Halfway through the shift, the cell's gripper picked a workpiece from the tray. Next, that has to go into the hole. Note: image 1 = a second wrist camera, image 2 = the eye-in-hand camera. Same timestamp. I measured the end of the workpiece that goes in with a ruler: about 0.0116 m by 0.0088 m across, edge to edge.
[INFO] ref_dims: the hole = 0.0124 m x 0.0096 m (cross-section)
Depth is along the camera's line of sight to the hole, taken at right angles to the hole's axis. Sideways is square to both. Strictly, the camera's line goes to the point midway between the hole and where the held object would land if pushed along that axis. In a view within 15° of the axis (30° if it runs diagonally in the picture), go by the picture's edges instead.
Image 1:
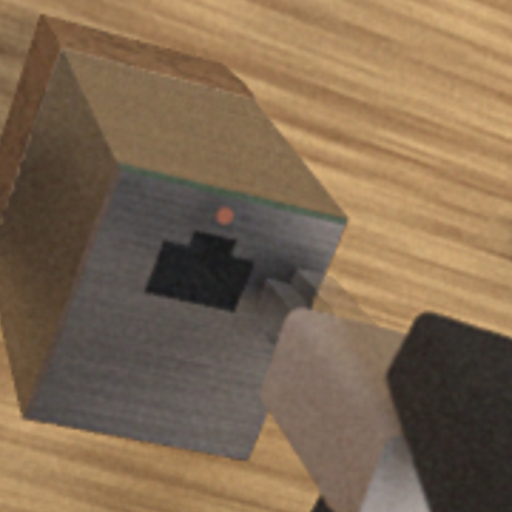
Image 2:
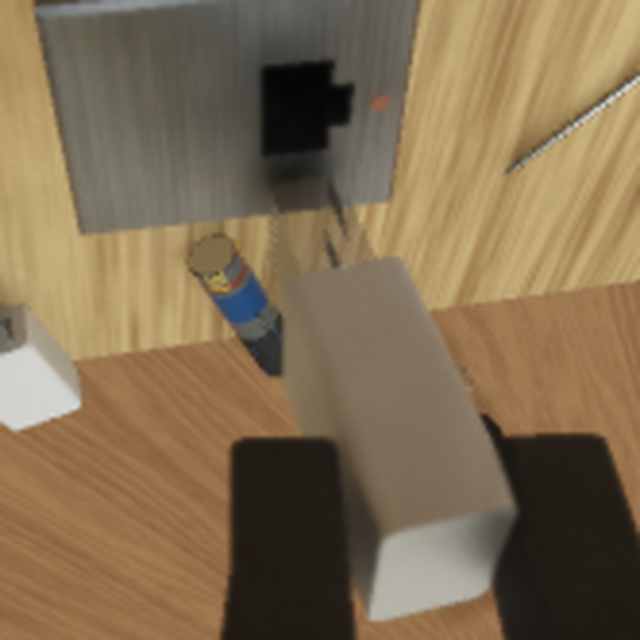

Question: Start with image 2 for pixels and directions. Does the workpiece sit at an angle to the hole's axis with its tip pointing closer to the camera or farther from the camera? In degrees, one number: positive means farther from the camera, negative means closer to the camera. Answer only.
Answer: +1

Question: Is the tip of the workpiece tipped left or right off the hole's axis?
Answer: left

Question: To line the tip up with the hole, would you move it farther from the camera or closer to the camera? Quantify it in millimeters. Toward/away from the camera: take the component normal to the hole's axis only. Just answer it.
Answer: closer, 12 mm

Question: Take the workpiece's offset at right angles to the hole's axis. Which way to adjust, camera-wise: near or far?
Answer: Near.

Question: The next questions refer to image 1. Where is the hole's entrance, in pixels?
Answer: [199, 277]

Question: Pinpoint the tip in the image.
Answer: [300, 312]

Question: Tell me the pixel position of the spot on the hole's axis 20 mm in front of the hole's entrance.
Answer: [247, 368]

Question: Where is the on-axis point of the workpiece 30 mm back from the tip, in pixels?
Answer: [398, 437]

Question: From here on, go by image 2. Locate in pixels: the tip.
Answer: [297, 217]

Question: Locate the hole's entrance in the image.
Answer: [296, 110]

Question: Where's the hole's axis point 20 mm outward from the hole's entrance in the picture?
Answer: [334, 258]

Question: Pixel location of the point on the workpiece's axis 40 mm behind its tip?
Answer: [430, 547]

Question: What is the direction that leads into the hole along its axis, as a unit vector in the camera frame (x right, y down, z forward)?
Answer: [-0.12, -0.76, 0.64]

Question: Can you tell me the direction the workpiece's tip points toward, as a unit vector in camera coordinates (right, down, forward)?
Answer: [-0.23, -0.72, 0.66]

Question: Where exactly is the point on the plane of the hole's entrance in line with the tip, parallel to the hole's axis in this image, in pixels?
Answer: [292, 194]

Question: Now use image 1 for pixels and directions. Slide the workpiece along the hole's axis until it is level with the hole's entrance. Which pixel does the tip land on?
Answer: [291, 298]
